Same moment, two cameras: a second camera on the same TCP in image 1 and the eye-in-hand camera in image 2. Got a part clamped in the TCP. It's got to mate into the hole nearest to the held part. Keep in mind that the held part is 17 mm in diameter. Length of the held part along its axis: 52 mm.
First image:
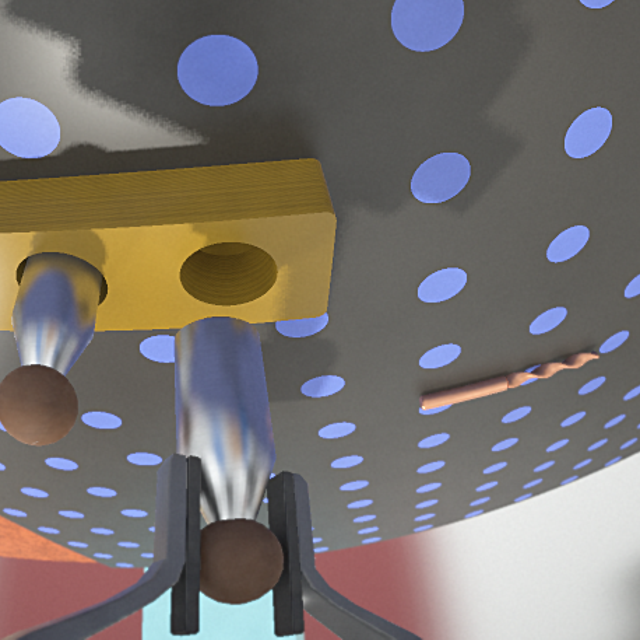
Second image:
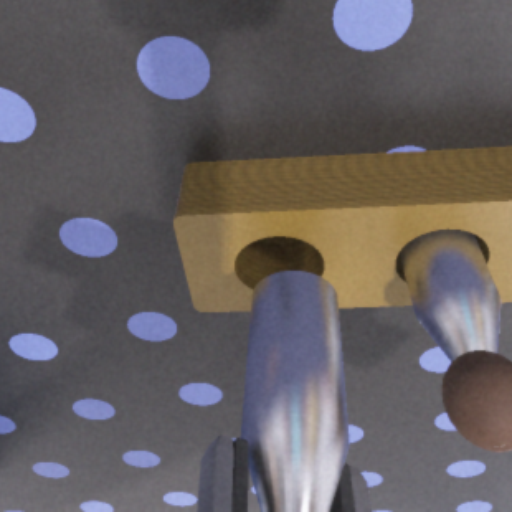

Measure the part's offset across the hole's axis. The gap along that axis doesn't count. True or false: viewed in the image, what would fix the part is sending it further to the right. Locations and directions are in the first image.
True
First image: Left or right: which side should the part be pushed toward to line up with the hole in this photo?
right
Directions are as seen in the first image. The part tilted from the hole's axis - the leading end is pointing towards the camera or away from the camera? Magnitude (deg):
1 deg towards
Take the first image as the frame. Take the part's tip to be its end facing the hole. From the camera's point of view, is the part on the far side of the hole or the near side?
The far side
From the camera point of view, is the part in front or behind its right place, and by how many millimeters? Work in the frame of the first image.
Behind, 5.7 mm
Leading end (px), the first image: [216, 338]
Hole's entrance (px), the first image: [228, 276]
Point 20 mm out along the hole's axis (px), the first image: [233, 358]
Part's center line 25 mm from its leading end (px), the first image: [226, 455]
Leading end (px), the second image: [294, 297]
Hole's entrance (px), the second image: [279, 267]
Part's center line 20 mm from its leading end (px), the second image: [294, 399]
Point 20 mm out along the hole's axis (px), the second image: [280, 352]
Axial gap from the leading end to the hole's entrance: 11.8 mm
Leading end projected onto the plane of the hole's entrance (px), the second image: [292, 250]
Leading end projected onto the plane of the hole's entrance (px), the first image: [215, 293]
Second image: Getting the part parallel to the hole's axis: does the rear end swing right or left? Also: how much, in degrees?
2 deg right
